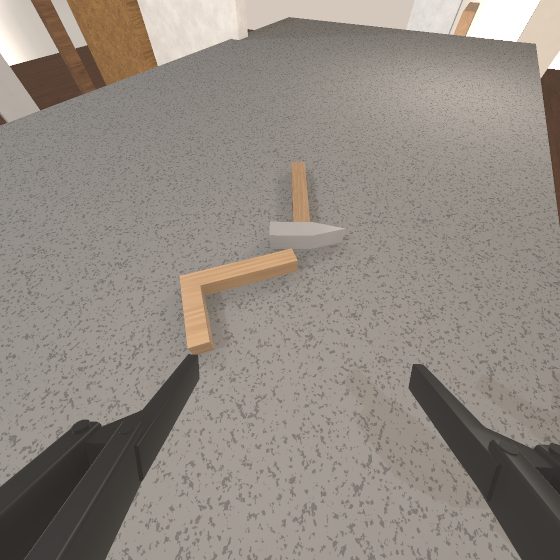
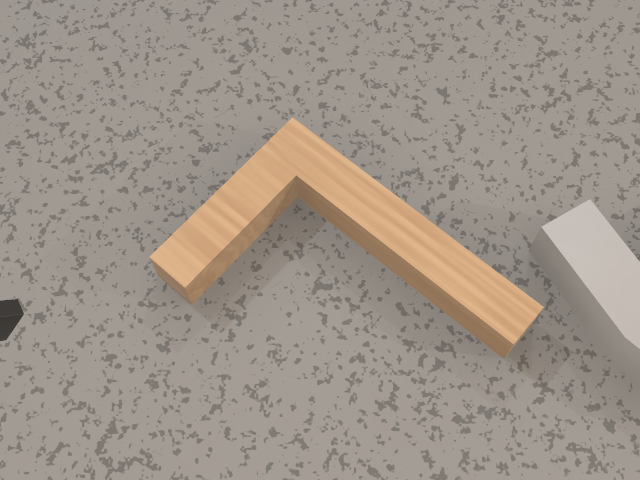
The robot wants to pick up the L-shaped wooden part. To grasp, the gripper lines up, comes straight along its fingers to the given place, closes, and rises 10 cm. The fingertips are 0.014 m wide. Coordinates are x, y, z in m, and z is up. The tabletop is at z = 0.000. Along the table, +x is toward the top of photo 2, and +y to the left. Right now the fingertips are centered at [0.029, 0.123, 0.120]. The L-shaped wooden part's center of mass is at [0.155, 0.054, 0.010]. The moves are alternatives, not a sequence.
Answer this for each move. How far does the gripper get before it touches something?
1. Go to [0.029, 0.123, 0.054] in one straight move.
All the way
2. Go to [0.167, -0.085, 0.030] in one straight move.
All the way
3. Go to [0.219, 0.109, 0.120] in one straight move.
All the way
